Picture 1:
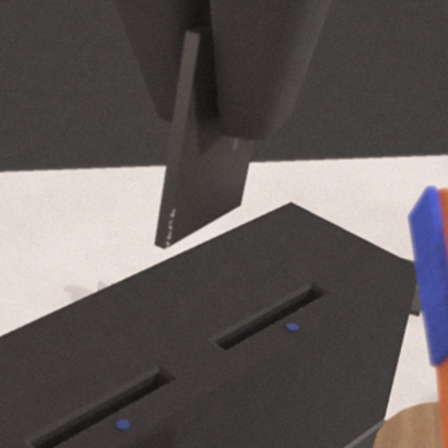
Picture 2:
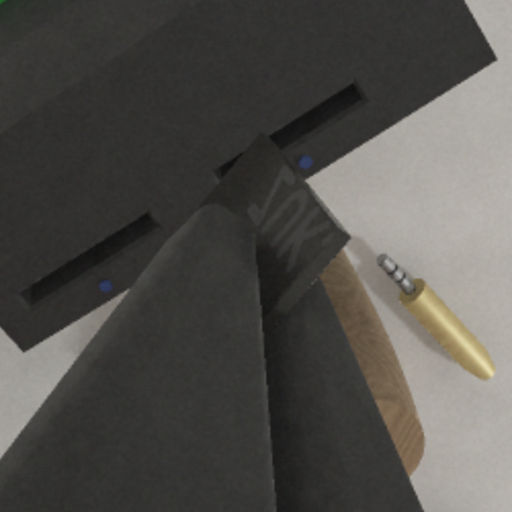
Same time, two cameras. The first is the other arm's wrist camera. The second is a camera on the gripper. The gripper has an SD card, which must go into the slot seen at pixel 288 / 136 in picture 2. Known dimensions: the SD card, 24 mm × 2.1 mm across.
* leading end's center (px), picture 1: (200, 225)
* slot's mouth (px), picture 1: (270, 314)
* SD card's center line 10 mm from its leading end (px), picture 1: (210, 167)
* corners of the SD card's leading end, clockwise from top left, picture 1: (153, 246), (230, 202), (241, 206), (165, 250)
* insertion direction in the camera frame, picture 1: [0.01, 0.81, 0.58]
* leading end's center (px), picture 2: (208, 205)
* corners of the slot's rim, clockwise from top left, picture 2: (213, 173), (353, 84), (363, 100), (224, 187)
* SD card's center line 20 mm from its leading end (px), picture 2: (246, 269)
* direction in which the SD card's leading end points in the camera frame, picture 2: [-0.25, -0.33, 0.91]
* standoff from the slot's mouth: 20 mm
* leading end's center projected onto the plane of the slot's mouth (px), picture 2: (198, 143)
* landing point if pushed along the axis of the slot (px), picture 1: (195, 321)

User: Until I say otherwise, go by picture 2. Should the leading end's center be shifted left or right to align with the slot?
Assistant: right

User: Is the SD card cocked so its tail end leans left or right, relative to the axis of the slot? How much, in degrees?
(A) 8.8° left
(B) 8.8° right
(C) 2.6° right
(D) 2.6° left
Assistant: B

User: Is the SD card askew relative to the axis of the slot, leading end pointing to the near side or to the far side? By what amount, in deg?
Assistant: 2.8° to the far side

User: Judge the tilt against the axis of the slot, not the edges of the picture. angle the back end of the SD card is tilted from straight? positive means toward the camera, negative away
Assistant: +2.8°

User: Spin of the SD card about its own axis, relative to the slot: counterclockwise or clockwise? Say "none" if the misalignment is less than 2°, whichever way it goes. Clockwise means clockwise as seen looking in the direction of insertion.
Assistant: counterclockwise

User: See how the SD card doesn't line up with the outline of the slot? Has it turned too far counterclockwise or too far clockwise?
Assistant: counterclockwise
